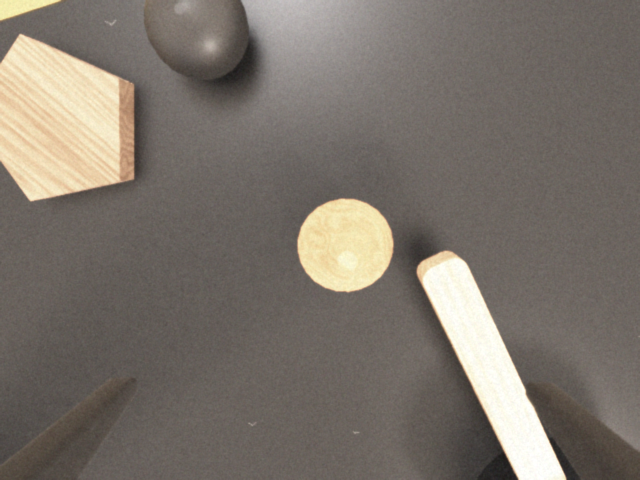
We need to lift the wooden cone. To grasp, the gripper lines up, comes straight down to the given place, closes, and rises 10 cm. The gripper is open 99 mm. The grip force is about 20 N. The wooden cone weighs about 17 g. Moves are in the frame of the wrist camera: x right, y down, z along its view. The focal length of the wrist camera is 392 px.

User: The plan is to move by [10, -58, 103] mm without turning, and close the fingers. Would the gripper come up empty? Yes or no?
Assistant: Yes

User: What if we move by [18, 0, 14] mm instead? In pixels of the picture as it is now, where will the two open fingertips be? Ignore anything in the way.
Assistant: [219, 367] and [561, 371]

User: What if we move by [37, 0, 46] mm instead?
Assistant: [292, 339] and [560, 342]

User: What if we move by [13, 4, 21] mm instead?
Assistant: [209, 371] and [530, 375]

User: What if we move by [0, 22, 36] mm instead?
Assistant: [185, 410] and [470, 414]

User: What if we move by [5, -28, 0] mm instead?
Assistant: [156, 276] and [544, 278]

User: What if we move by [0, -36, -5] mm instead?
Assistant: [128, 246] and [535, 247]

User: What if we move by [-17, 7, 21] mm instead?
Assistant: [113, 382] and [433, 385]
